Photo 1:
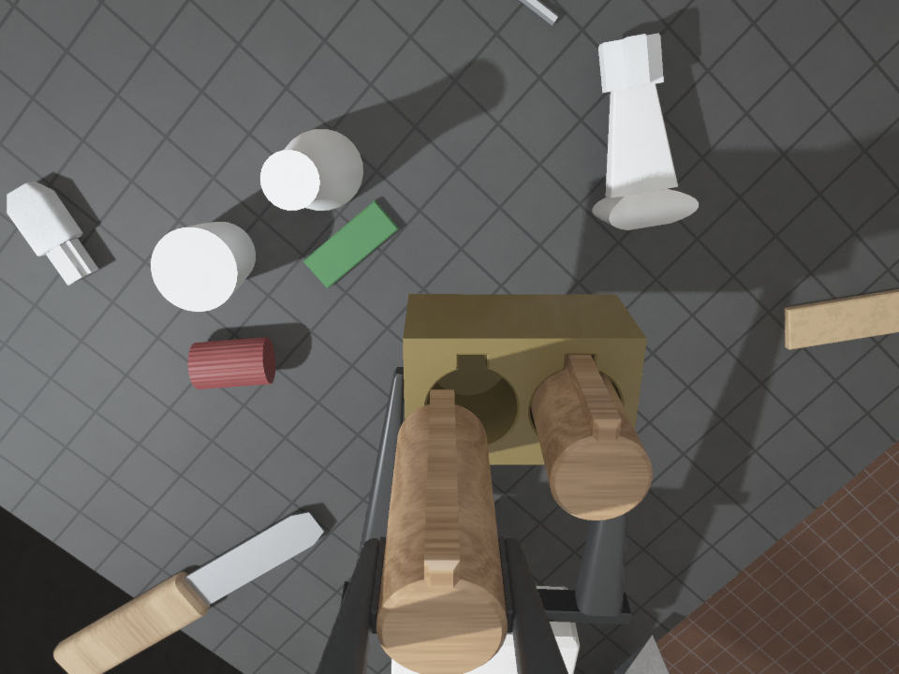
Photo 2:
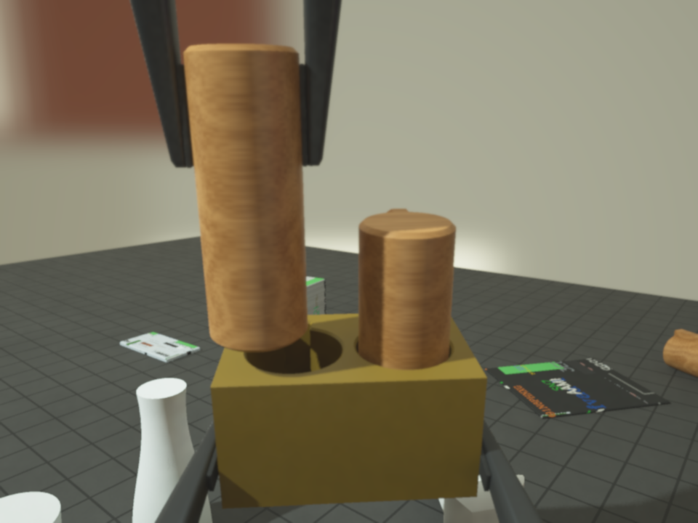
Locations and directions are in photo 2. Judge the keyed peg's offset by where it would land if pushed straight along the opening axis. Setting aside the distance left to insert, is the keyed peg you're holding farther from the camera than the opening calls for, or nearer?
Nearer

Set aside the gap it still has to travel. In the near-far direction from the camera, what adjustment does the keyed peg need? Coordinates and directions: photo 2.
Move it farther from the camera.

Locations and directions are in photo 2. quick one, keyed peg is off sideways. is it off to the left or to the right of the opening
to the left

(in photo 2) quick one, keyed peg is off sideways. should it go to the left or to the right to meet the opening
to the right

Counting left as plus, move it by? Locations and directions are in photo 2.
-8.9 mm
